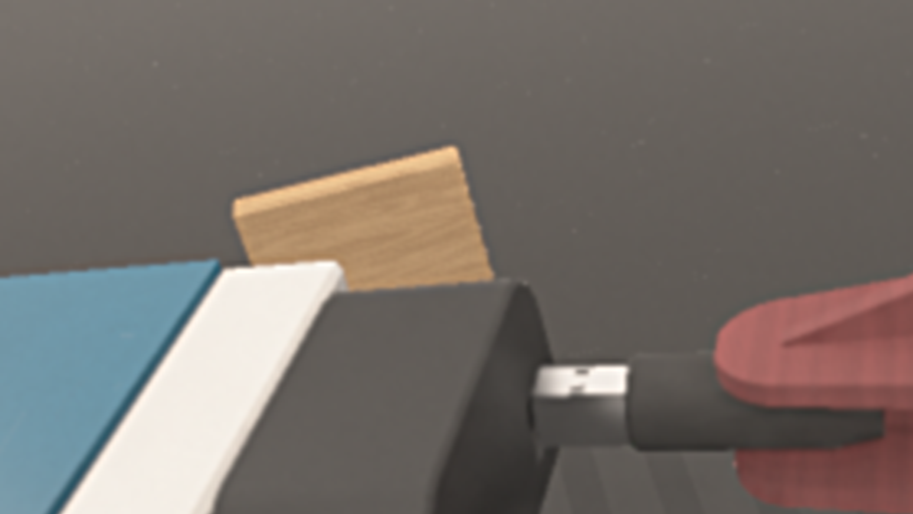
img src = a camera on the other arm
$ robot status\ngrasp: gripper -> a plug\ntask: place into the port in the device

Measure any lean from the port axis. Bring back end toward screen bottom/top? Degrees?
Toward screen top, 2.6°
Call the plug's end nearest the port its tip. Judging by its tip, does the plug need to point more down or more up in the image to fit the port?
down
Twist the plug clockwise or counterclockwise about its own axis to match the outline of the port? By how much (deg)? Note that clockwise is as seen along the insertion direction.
0.0 deg
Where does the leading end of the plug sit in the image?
[539, 405]
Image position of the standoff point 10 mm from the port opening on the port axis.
[615, 412]
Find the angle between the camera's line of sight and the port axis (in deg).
73.1 deg
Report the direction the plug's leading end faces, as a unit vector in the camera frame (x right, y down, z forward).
[-0.99, 0.01, 0.12]
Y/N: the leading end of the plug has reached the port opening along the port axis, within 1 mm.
yes
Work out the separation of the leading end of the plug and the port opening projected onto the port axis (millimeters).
0 mm
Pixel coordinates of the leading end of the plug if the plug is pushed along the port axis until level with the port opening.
[537, 405]
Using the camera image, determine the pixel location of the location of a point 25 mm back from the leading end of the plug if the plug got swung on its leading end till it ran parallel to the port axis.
[734, 392]
